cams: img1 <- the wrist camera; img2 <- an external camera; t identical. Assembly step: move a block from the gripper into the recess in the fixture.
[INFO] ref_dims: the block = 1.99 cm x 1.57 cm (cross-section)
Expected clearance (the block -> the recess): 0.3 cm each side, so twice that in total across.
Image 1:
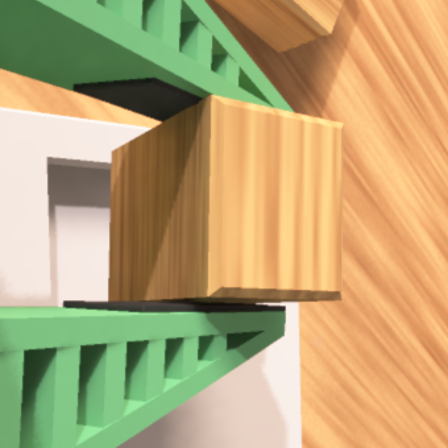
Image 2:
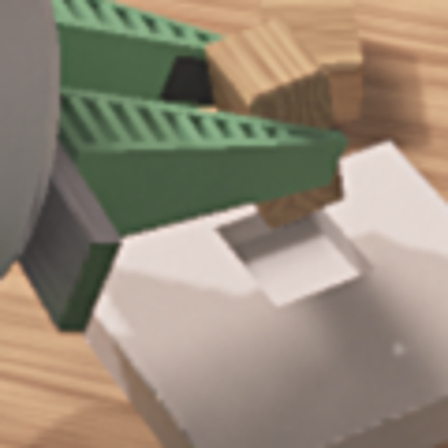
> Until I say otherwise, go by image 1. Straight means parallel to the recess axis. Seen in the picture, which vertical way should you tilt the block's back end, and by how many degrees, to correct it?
Down, 3°
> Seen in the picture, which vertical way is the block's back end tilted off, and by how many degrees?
Up, 3°
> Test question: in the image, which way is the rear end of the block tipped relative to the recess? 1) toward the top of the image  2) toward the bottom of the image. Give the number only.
1
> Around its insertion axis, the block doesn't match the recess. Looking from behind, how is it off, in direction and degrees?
Clockwise by 4°
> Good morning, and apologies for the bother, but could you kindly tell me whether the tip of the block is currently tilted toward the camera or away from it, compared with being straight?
Away
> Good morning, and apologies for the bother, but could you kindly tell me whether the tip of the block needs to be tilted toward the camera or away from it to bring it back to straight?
Toward
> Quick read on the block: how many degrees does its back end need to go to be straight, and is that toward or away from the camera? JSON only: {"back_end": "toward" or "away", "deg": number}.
{"back_end": "away", "deg": 6}
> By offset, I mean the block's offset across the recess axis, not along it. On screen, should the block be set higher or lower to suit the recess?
lower
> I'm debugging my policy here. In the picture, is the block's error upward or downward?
Upward
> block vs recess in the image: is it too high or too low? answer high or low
high
